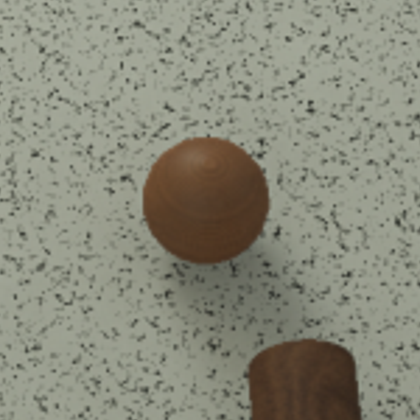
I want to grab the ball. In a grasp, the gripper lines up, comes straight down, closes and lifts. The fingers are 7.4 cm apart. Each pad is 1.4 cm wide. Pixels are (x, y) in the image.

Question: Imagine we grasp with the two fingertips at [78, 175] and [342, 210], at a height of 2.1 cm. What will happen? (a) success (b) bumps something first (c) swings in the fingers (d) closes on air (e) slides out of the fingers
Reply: a
